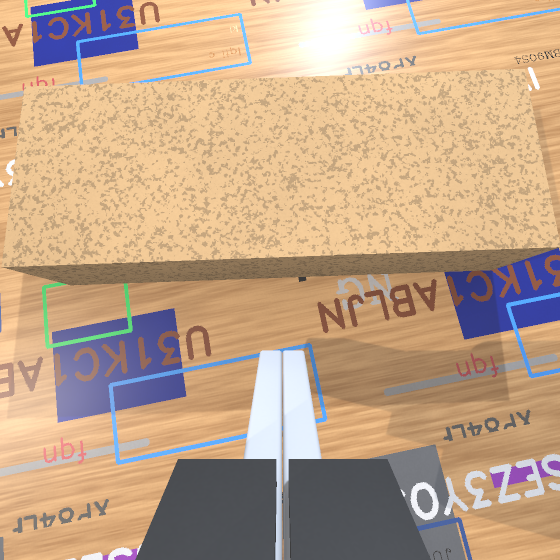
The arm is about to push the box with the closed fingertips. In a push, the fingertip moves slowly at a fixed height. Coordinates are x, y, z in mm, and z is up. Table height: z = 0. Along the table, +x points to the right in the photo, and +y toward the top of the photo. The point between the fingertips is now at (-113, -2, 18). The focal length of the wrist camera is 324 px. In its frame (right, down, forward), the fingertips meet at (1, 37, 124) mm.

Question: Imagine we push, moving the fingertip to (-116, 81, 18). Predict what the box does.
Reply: It slides along with almost no turn.

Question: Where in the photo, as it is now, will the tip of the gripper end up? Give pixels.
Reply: (275, 174)

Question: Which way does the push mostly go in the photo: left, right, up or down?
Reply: up
